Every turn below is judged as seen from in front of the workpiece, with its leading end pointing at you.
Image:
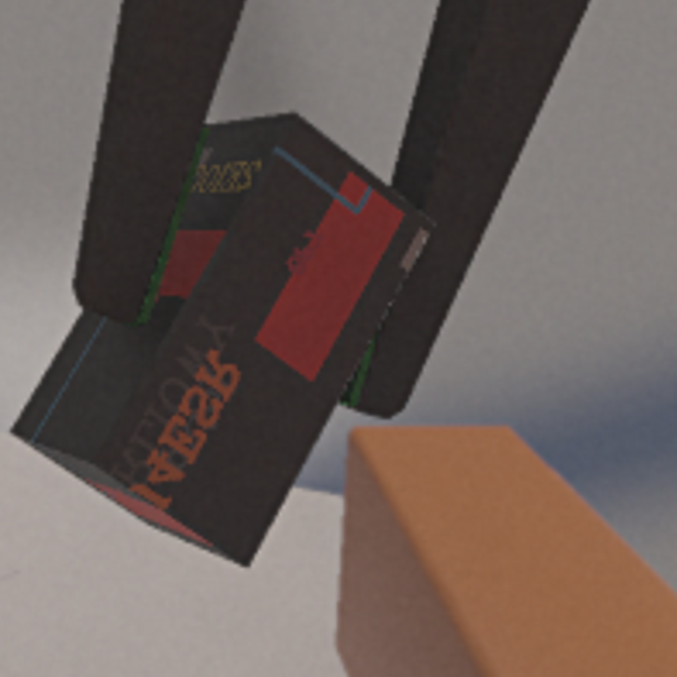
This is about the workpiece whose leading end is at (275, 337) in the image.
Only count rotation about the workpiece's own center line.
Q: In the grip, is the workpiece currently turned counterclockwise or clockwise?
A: Clockwise
